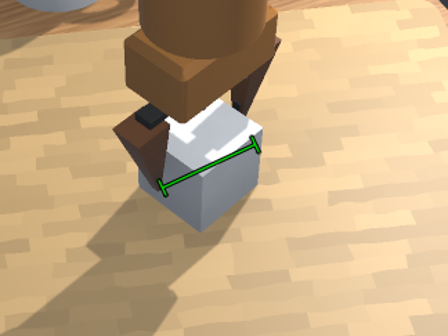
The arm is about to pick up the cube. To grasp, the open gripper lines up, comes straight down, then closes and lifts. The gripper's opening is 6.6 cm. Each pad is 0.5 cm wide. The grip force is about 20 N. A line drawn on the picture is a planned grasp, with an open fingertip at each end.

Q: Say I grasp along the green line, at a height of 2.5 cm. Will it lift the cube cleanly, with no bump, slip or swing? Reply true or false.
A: true
